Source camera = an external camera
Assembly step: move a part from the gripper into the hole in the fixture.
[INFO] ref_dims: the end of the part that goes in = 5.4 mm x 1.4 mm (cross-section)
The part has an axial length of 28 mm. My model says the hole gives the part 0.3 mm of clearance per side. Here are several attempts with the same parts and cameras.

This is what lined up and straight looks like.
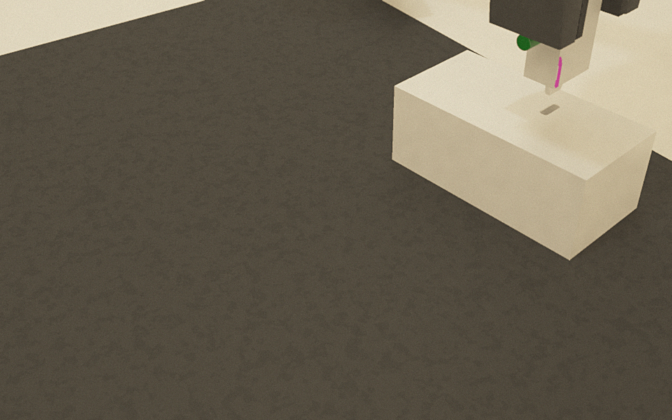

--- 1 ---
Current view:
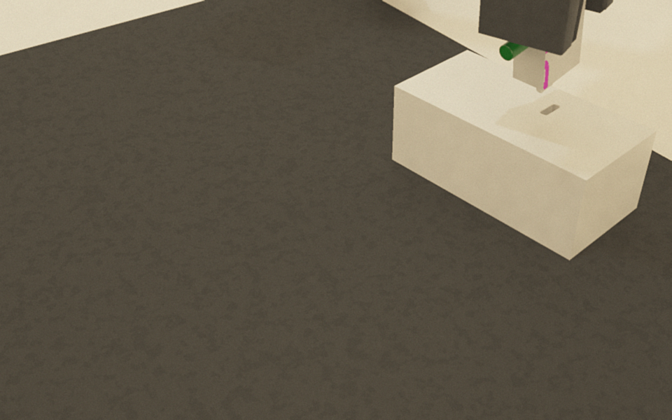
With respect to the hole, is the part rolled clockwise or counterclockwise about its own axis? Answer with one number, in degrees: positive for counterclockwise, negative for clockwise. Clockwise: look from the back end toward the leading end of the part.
0
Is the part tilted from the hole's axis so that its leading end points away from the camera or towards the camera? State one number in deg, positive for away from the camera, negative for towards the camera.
8
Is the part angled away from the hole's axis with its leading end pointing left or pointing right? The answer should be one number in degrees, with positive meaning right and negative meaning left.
4

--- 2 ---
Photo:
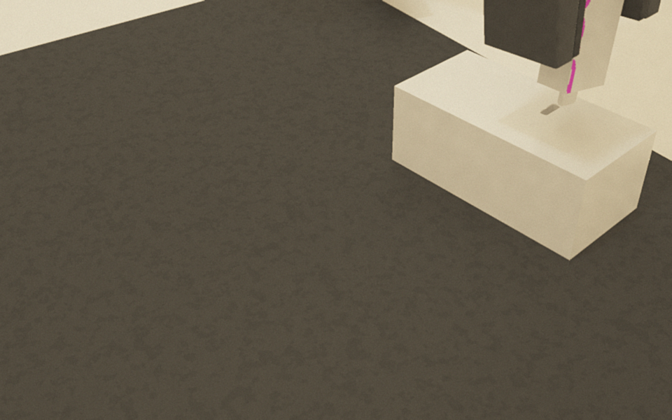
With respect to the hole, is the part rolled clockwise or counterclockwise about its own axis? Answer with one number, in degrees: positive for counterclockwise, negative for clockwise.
-7
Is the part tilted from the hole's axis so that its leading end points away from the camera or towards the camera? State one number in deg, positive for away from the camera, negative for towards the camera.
-10
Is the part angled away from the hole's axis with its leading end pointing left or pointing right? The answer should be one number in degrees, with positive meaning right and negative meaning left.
-2

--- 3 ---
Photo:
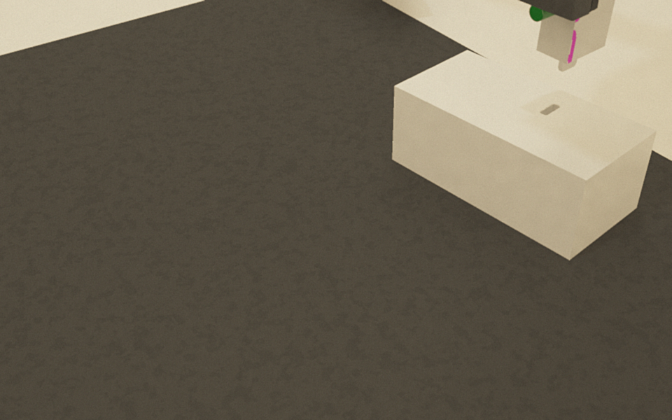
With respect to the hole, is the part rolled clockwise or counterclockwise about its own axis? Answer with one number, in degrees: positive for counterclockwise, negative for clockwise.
-3
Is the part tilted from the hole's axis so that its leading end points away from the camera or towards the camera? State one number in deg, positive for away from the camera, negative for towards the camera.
0
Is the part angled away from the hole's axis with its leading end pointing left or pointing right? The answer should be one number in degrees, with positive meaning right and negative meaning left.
-1
